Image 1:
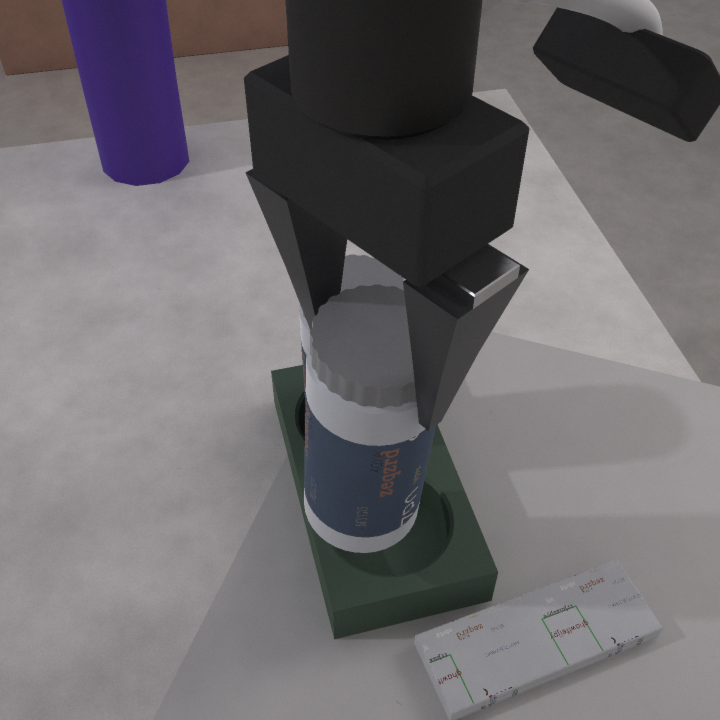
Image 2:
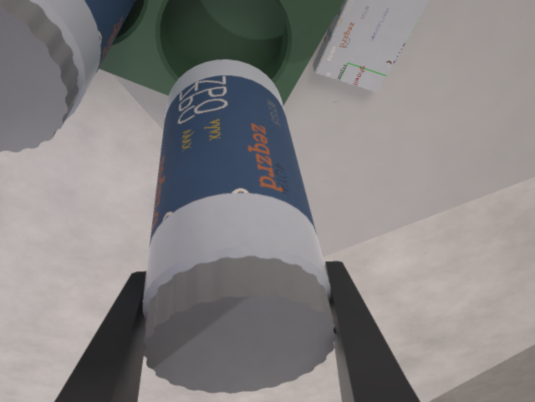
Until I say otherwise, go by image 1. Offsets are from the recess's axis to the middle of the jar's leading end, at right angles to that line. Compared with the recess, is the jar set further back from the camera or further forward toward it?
Further forward
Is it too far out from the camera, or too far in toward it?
Too far in toward the camera, 14 mm.
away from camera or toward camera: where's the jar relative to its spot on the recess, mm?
toward camera, 14 mm
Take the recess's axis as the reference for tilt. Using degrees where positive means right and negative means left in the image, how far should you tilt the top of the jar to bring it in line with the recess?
-3°
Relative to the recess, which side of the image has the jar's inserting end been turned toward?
Left
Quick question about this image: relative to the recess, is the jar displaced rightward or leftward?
It's displaced leftward.
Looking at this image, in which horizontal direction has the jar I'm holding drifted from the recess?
To the left.
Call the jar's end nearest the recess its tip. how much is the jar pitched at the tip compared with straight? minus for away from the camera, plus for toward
-3°
